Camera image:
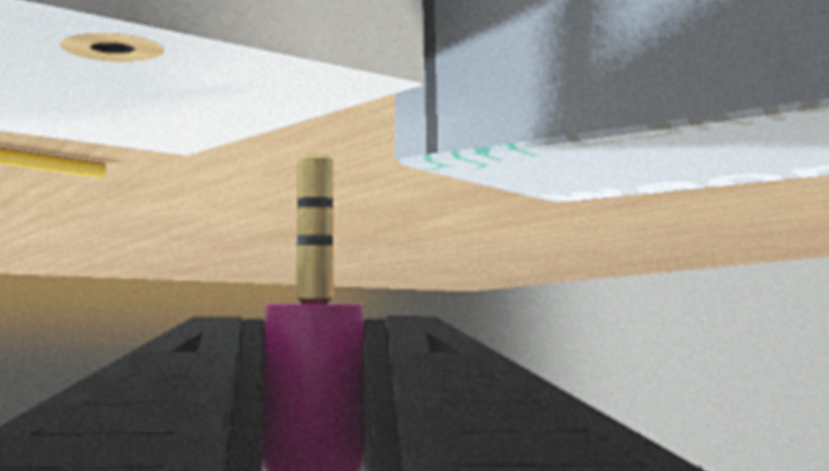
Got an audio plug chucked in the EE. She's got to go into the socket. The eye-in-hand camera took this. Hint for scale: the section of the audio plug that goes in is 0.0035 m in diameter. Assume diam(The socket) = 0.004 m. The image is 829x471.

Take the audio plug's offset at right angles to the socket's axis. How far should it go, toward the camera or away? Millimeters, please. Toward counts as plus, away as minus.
+10 mm
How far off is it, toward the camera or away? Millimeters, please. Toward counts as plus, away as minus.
-10 mm
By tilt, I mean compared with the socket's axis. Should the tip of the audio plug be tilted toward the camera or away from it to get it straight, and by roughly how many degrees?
Away from the camera, 4°
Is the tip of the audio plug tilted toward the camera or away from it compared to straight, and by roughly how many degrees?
Toward the camera, 4°
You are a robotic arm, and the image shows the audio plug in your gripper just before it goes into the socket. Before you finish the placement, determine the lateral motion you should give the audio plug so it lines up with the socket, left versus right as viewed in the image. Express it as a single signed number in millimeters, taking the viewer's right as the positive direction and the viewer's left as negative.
-19 mm
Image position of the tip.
[315, 154]
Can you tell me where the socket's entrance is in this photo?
[112, 47]
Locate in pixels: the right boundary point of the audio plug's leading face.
[327, 154]
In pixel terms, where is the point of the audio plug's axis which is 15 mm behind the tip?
[314, 314]
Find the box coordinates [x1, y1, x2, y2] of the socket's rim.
[89, 41, 135, 54]
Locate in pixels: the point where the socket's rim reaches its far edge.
[114, 54]
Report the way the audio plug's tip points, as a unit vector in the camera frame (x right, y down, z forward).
[0.00, -0.97, 0.23]
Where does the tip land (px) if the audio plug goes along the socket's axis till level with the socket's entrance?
[316, 84]
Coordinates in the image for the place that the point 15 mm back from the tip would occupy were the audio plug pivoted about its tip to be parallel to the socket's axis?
[313, 314]
